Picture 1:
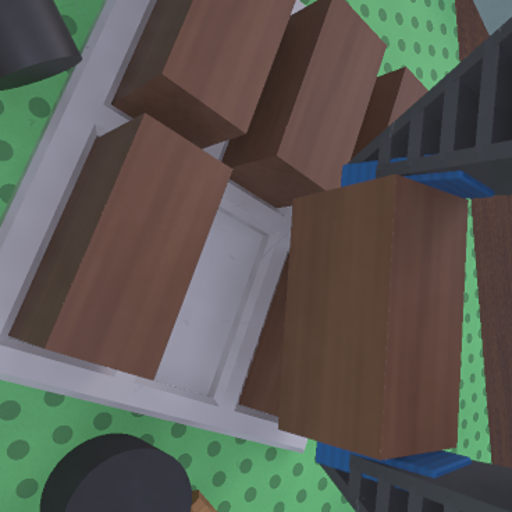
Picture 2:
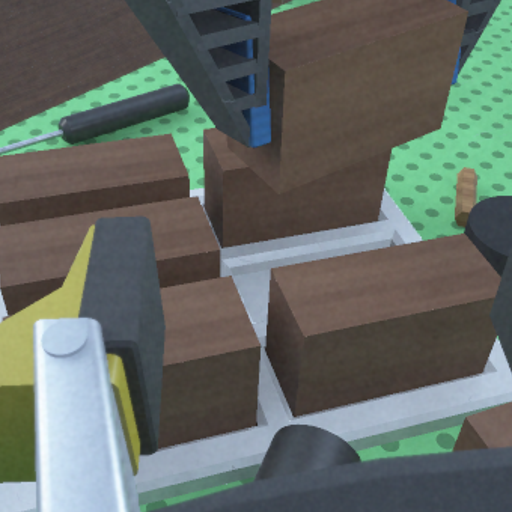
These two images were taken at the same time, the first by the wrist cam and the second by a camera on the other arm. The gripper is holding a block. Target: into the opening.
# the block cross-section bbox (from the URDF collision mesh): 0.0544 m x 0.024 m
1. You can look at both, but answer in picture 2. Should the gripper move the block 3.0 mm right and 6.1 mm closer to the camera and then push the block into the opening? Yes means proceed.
No. Tilt the block's back end 2.5 deg farther from the camera, pivoting on its leading end. Roll it 16.3 deg clockwise, as seen from its back end. Then make that move, and push it straight in.
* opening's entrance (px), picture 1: x=213, y=299
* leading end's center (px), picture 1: x=324, y=316
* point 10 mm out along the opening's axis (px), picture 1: x=231, y=301
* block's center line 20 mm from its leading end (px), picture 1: x=381, y=317
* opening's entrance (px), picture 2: x=327, y=273
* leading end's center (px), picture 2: x=335, y=137
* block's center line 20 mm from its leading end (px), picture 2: x=343, y=69
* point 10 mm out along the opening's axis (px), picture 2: x=331, y=248
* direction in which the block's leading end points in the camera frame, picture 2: [-0.01, 0.70, 0.71]
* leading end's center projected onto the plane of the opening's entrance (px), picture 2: x=320, y=259
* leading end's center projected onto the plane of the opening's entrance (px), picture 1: x=231, y=308
